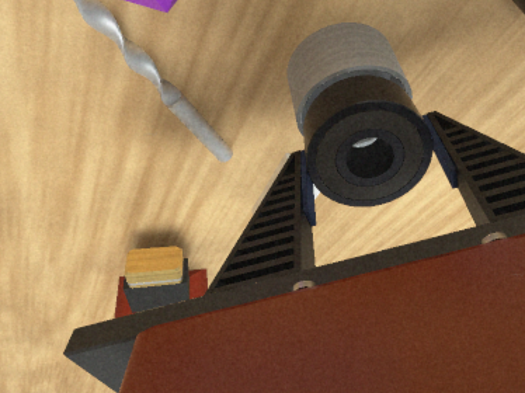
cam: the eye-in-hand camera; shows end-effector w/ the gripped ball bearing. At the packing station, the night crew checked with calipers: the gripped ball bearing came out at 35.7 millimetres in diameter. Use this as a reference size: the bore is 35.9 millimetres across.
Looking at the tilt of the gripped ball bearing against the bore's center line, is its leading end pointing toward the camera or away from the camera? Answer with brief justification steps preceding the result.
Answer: If it were straight, the gripped ball bearing would be seen about 51° from end-on
It's seen about 31° from end-on
Its back end leans 51 - 31 = 20° toward the camera, so its leading end points away from the camera
So: Away

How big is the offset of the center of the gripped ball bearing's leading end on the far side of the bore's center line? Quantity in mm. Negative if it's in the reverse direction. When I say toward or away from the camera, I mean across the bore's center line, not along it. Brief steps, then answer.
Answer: Leading end at [360, 128], bore at [354, 112]
Gap along the axis ≈ 9.8 mm
Pushed straight in, it lands at [352, 106]
Its miss has a component of 6.0 px toward the camera
Scale that way ≈ 2.02 px/mm
Offset = 6.0 / 2.02 = 3.0 mm
So: -3.0

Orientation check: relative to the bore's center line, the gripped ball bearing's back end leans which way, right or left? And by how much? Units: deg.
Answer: 0°
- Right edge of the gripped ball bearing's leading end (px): [415, 110]
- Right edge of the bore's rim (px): [406, 94]
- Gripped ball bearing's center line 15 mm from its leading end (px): [368, 155]
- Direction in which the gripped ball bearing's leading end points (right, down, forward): [-0.08, -0.53, 0.84]
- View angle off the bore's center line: 49°
